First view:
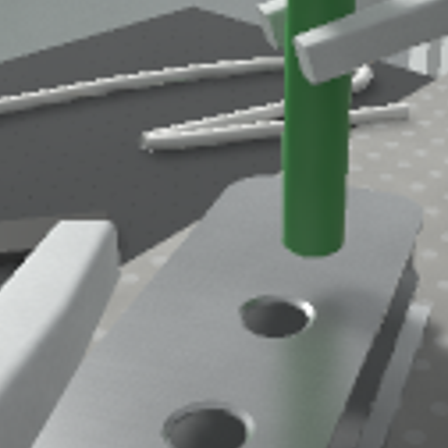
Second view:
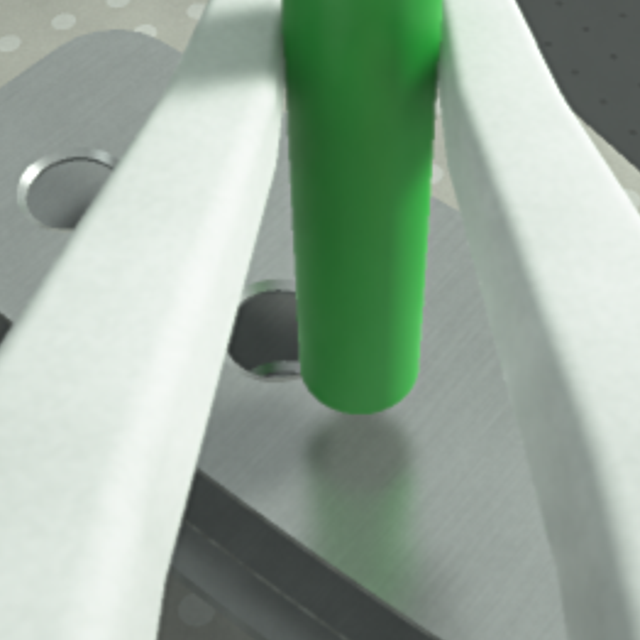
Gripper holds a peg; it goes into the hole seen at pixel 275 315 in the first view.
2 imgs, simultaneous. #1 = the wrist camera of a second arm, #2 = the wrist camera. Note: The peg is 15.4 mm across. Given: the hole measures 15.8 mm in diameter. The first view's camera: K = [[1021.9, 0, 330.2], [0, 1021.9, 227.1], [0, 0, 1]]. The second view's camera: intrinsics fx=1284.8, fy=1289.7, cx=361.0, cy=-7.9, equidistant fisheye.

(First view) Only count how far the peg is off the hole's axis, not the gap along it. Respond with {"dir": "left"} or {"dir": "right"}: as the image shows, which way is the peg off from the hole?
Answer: {"dir": "right"}

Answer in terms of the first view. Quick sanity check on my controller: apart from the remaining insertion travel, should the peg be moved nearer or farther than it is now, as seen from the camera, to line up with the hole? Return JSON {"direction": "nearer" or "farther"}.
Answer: {"direction": "nearer"}

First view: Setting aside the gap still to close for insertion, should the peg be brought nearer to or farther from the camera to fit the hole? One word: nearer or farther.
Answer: nearer
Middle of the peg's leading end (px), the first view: (312, 244)
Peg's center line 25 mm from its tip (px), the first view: (315, 151)
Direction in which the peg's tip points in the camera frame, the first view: [-0.04, 0.88, 0.48]
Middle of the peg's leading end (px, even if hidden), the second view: (359, 369)
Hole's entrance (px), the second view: (277, 329)
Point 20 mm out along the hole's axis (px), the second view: (270, 239)
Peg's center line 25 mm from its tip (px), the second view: (360, 248)
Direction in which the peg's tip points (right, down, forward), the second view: [0.00, 0.77, 0.64]
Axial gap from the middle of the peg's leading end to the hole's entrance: 10.2 mm
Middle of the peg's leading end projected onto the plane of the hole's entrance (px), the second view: (359, 411)
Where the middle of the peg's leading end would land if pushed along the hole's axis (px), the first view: (312, 280)

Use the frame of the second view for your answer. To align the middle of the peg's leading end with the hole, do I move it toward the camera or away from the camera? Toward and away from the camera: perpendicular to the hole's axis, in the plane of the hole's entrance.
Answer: Away

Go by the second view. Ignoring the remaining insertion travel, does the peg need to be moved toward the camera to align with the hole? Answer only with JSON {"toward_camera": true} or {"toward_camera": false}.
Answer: {"toward_camera": false}
